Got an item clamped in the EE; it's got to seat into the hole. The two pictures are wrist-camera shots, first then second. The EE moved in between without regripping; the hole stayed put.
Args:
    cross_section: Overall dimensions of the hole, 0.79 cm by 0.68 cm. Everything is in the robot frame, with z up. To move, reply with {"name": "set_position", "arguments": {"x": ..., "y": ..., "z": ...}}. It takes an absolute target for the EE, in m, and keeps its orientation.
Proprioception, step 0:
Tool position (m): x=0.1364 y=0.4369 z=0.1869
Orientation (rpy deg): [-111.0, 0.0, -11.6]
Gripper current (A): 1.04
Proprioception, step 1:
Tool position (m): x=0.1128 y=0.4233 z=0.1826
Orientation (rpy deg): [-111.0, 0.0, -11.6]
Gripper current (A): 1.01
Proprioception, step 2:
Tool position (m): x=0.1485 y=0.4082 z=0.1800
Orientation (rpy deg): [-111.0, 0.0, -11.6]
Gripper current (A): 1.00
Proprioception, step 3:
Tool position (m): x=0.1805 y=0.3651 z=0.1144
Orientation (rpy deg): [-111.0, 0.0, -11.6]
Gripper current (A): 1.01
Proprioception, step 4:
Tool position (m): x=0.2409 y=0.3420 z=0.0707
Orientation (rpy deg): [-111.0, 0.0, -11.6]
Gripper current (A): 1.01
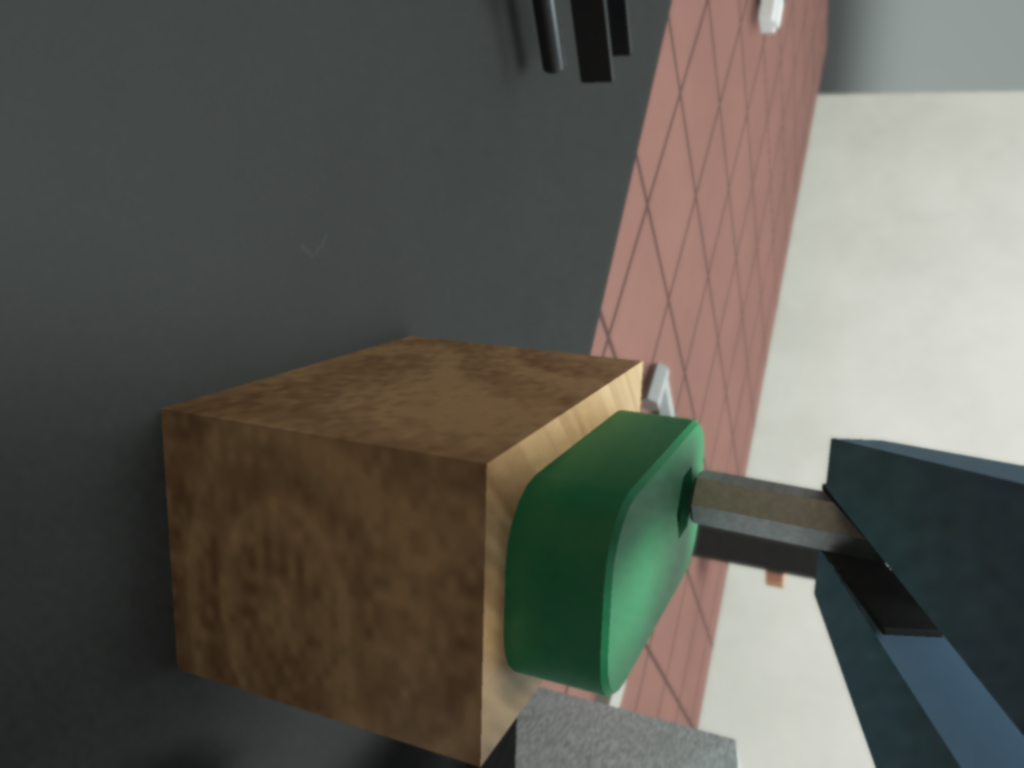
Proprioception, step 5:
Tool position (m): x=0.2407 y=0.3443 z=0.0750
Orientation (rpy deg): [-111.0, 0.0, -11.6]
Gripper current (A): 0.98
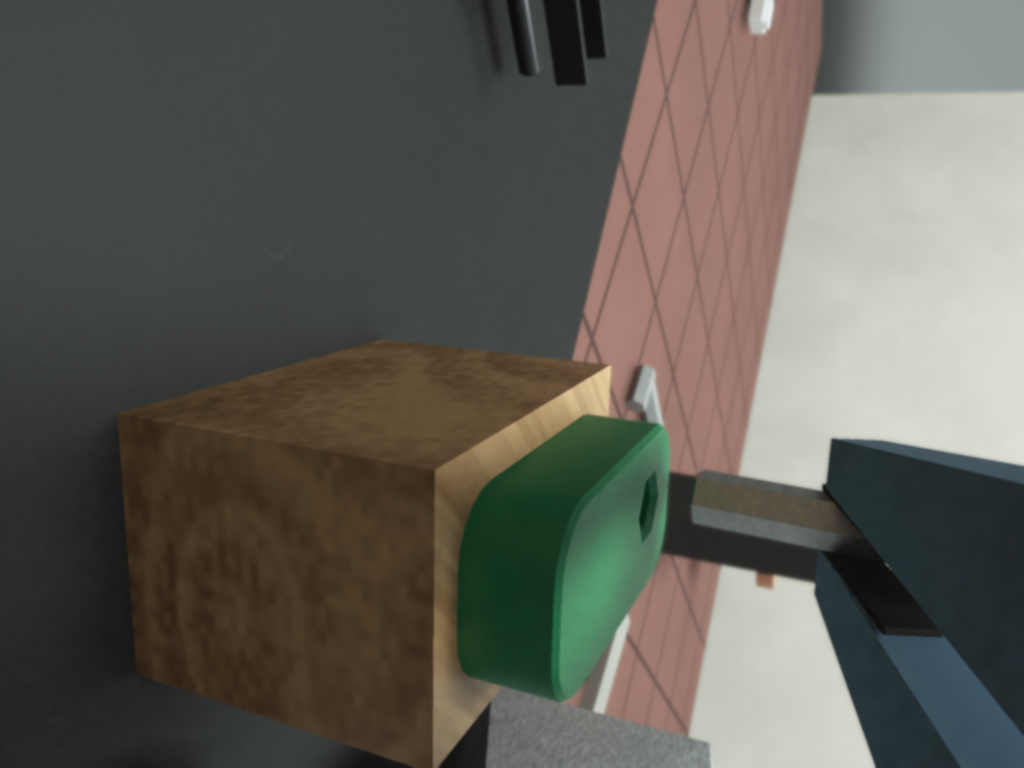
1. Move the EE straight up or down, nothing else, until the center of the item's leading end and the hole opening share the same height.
{"name": "set_position", "arguments": {"x": 0.2407, "y": 0.3443, "z": 0.0704}}

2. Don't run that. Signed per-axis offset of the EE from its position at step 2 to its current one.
x=0.0922 y=-0.0639 z=-0.1050

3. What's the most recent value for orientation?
[-111.0, 0.0, -11.6]

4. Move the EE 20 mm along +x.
{"name": "set_position", "arguments": {"x": 0.2607, "y": 0.3443, "z": 0.0750}}
